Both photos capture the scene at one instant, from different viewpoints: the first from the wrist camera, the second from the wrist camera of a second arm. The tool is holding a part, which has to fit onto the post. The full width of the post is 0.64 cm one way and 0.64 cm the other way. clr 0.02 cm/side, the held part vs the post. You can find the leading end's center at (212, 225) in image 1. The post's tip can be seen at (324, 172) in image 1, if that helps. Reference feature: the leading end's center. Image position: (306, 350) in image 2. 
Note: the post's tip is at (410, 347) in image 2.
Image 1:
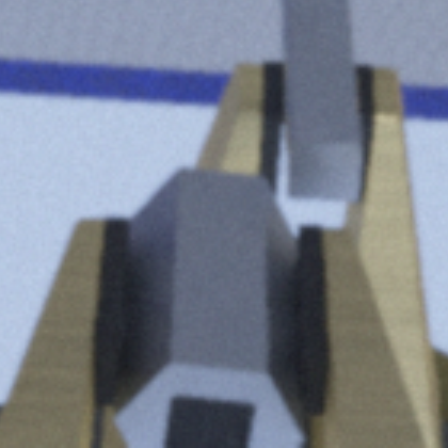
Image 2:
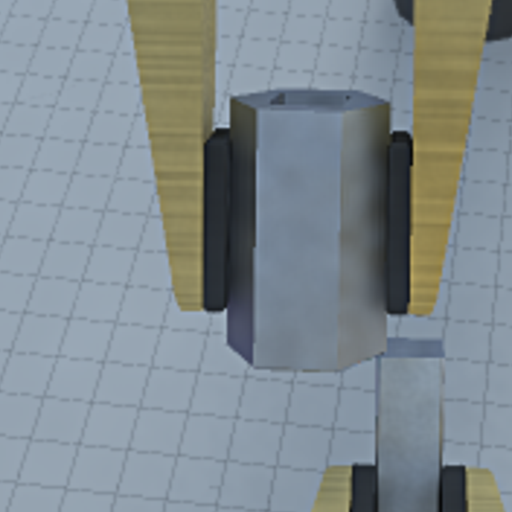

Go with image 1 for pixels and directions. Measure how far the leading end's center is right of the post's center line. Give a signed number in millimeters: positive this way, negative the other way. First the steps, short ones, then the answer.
Leading end at (212, 225), post at (324, 172)
Gap along the axis ≈ 1.2 mm
Pushed straight on, it lands at (212, 216)
Its miss has a component of 112.2 px left
Scale that way ≈ 11.25 px/mm
Offset = 112.2 / 11.25 = 10.0 mm
=> -10.0
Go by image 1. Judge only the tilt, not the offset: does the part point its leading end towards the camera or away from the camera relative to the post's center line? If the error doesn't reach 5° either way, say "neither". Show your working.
If it were straight, the part would be seen about 41° from end-on
It's seen about 41° from end-on
Its tail end leans 41 - 41 = 0°
=> neither
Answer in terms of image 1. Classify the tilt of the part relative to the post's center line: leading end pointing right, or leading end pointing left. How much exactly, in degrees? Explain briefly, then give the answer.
Leading end at (212, 225)
20 mm back along its center line: (209, 398)
If it were straight, that would be at (209, 398)
The difference has a component of 0.0 px left
At about 12.55 px/mm, that's 0.0 / 12.55 = 0.0 mm
Its tail end leans asin(0.0 / 20) = 0° that way
=> 0°
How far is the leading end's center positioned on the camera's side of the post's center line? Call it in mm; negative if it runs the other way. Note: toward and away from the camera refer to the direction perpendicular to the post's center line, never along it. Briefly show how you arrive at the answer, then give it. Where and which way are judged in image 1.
Image 1: leading end at (212, 225), post at (324, 172)
Image 2: leading end at (306, 350), post at (410, 347)
Let g be the gap along the axis, d the offset away from image 1's camera, and s the offset to the right in image 1
s ≈ -10.0 mm
In image 1 it looks 4.2 mm out along the axis: 0.64 g + 0.77 d + 0.03 s = 4.2
In image 2 it looks -0.5 mm out along the axis: 0.96 g - 0.29 d + 0.02 s = -0.5
Solving: g = 1.2 mm, d = 4.9 mm
=> -4.9
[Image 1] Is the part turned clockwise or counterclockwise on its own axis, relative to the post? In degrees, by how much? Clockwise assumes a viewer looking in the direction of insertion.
Clockwise, 5°
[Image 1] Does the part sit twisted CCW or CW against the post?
It sits twisted 5° CW.
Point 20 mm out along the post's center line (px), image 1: (334, 340)
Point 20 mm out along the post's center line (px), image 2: (415, 139)
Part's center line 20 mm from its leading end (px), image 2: (309, 135)
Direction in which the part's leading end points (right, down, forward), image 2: [-0.02, 1.00, 0.05]
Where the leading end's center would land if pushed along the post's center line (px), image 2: (305, 363)
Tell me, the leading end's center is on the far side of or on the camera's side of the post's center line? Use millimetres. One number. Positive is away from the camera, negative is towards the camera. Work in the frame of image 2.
-5.3
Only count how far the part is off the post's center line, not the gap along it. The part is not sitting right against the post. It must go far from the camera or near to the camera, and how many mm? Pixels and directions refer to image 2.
Far from the camera, by 5.3 mm.
